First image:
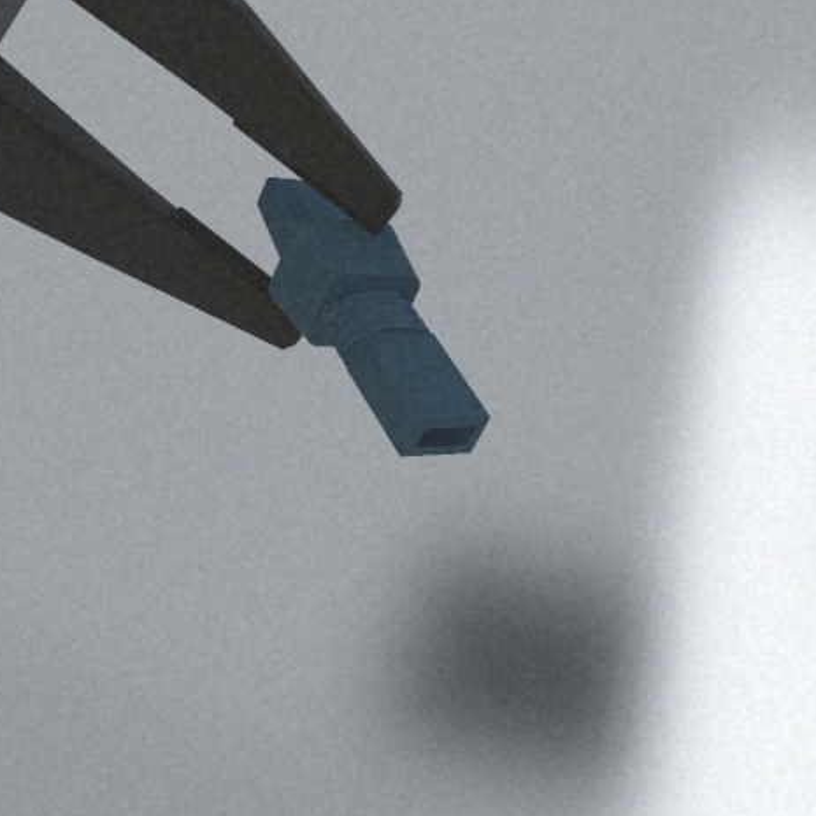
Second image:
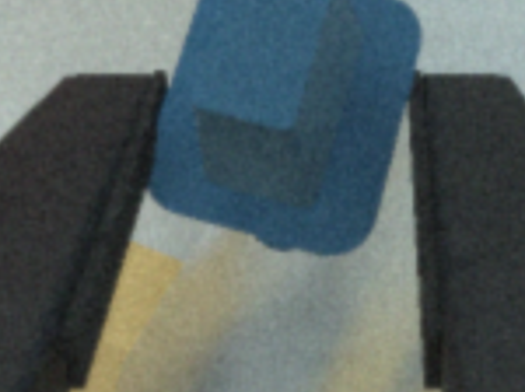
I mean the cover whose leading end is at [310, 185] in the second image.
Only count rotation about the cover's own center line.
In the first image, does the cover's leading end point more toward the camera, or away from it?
toward

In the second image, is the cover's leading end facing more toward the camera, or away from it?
away

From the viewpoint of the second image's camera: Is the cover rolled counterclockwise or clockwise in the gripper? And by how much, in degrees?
clockwise, 15°

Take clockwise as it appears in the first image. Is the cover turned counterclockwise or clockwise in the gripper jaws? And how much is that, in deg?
counterclockwise, 15°

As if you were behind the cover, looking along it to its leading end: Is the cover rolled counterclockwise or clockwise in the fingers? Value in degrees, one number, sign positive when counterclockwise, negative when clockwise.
-15
